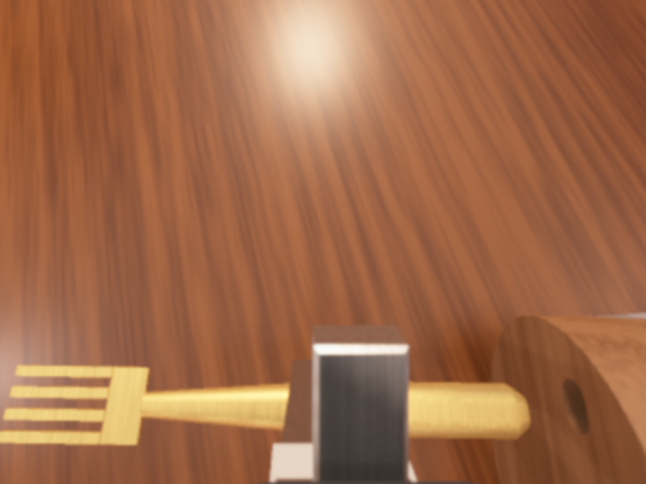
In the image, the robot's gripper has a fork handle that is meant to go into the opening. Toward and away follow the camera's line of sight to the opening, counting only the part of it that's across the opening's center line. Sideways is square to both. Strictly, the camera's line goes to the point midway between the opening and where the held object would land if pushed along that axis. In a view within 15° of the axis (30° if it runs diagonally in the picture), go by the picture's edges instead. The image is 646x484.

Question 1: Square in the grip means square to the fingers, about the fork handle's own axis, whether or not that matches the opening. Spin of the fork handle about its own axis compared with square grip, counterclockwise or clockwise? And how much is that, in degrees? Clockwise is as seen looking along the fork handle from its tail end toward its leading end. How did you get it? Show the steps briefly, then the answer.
Across its leading end, its midline runs from (520, 394) to (526, 427)
Square in the fingers, that would run from (523, 396) to (523, 424)
So it's rolled about 24° counterclockwise
=> counterclockwise, 24°

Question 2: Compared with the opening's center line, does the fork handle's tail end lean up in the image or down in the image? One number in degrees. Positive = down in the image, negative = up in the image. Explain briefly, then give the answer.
Leading end at (523, 410)
50 mm back along its center line: (346, 407)
If it were straight, that would be at (345, 402)
The difference has a component of 5.3 px down in the image
At about 4.06 px/mm, that's 5.3 / 4.06 = 1.3 mm
Its tail end leans asin(1.3 / 50) = 1° that way, so its leading end points up in the image
=> 1

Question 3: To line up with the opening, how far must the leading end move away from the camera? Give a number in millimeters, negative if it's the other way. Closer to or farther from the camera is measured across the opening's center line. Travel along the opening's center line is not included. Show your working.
Leading end at (523, 410), opening at (574, 405)
Gap along the axis ≈ 17.2 mm
Pushed straight in, it lands at (587, 413)
Its miss has a component of 10.2 px toward the camera
Scale that way ≈ 1.97 px/mm
Offset = 10.2 / 1.97 = 5.2 mm
=> 5.2

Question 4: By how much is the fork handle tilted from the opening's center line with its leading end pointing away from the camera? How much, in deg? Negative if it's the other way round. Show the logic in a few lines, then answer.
If it were straight, the fork handle would be seen about 67° from end-on
It's seen about 63° from end-on
Its tail end leans 67 - 63 = 4° toward the camera, so its leading end points away from the camera
=> 4

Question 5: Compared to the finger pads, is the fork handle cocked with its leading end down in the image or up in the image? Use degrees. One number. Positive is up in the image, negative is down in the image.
-1
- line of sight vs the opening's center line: 62°
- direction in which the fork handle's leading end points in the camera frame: [1.00, 0.02, 0.00]
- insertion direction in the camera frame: [1.00, 0.01, -0.07]
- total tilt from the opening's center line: 4°
